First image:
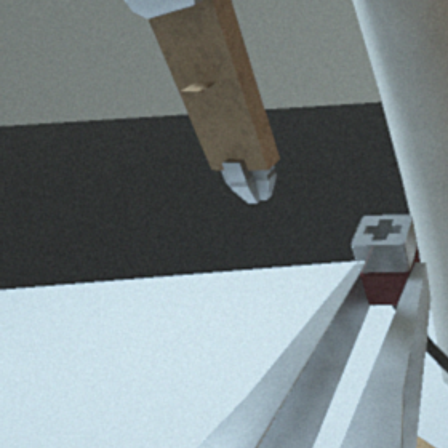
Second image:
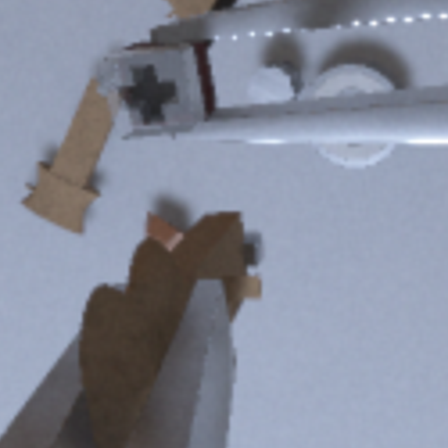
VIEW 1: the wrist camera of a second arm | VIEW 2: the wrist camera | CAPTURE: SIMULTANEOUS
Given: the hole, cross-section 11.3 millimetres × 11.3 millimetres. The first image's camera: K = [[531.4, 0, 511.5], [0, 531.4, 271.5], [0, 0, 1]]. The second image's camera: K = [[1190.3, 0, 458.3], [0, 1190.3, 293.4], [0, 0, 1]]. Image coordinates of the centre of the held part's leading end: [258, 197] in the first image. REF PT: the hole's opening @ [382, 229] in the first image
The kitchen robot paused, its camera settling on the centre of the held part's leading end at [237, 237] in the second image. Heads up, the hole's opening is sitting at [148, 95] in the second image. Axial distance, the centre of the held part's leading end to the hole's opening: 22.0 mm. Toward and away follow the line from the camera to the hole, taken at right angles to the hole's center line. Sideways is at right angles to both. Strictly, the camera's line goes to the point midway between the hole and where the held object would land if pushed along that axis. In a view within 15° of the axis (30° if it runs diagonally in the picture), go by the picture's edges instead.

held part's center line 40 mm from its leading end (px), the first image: [197, 28]
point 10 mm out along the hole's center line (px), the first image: [376, 201]
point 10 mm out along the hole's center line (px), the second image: [135, 104]
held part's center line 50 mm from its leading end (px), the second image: [170, 332]
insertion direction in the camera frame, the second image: [-0.01, -0.32, 0.95]
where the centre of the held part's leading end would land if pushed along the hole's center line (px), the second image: [255, 206]
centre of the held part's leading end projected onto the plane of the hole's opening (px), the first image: [285, 265]
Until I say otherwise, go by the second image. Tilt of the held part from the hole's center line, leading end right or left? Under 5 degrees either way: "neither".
neither
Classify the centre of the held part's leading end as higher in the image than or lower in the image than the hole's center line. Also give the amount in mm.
lower, 22.2 mm
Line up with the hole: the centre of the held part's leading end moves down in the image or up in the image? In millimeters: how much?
up, 22.2 mm
